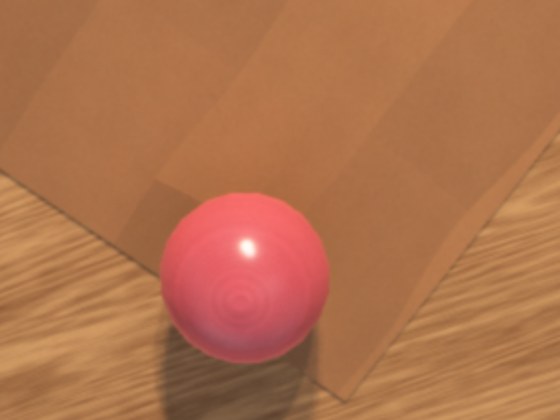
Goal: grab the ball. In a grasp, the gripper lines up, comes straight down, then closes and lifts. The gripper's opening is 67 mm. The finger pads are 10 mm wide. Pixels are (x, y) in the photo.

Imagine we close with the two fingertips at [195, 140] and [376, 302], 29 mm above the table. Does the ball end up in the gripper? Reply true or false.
false
